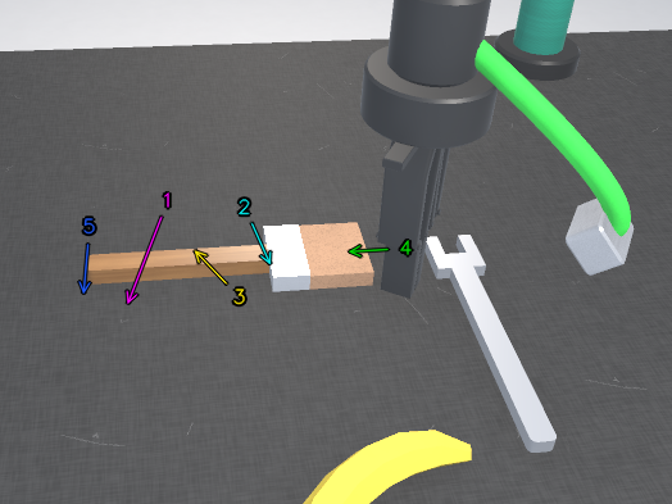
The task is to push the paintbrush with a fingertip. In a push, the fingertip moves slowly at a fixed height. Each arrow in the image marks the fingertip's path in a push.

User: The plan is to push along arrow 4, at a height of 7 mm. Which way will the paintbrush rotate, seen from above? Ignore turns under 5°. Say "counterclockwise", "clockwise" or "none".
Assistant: none
